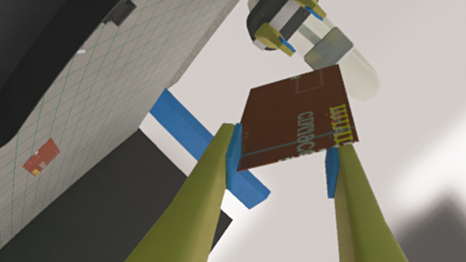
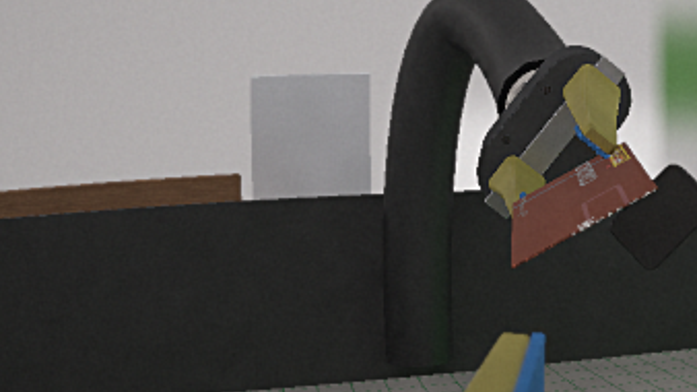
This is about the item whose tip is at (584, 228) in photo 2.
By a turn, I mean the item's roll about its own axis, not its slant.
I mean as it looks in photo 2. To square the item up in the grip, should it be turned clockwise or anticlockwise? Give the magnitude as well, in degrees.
Anticlockwise, 22°
